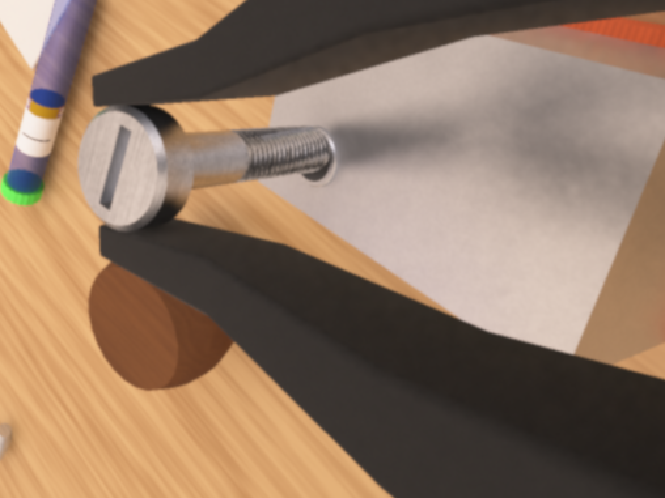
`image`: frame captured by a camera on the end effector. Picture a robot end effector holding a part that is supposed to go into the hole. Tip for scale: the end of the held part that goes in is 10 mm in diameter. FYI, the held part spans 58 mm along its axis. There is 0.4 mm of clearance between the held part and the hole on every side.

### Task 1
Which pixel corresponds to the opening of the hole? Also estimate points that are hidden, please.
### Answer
(311, 156)
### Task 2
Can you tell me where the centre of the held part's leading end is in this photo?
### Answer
(309, 148)
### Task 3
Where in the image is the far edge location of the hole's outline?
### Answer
(294, 158)
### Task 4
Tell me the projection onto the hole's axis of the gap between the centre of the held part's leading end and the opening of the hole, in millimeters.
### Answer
2.6
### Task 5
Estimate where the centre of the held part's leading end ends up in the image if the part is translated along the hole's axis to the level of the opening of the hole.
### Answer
(318, 147)
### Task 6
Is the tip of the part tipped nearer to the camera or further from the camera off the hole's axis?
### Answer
further
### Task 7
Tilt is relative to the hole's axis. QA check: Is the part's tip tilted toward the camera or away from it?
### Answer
The tip is tilted 17.3° away from the camera.
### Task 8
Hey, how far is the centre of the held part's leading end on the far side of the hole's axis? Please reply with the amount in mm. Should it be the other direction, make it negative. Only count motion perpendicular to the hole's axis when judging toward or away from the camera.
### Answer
-2.4
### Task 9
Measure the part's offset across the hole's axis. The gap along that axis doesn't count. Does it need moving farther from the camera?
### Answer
Yes.
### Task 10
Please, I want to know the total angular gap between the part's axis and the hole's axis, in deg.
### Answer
17.3
